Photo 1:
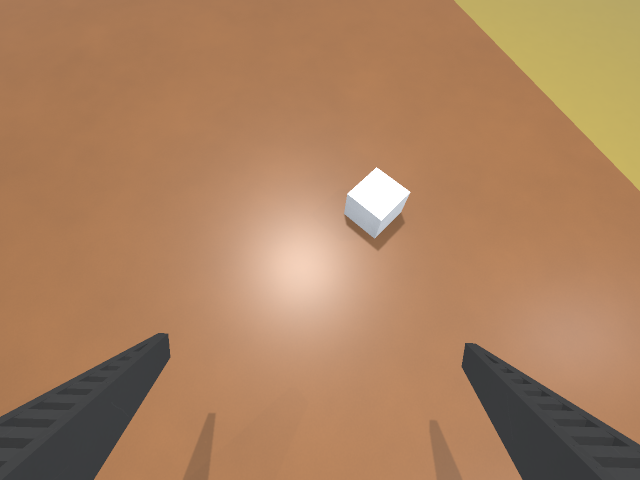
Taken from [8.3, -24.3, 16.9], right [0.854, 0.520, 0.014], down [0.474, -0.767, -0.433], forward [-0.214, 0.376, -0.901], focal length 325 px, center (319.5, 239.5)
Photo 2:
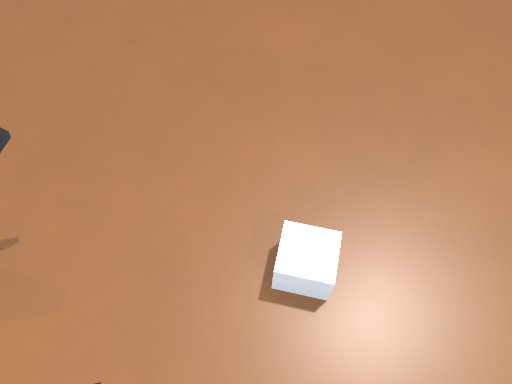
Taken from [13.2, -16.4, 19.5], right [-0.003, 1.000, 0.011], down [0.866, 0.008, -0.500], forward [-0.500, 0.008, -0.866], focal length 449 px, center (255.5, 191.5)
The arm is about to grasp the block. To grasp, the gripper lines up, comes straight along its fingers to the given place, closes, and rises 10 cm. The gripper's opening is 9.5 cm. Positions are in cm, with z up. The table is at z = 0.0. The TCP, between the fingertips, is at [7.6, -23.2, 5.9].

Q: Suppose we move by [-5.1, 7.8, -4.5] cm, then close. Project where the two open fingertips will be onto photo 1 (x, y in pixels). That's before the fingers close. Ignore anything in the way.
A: [228, 187] and [394, 192]

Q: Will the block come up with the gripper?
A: No

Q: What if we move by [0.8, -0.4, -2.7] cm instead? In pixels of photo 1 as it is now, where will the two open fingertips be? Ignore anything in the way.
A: [205, 374] and [449, 382]

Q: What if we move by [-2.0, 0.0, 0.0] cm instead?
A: [124, 312] and [406, 322]

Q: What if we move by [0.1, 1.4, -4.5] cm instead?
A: [232, 333] and [437, 339]
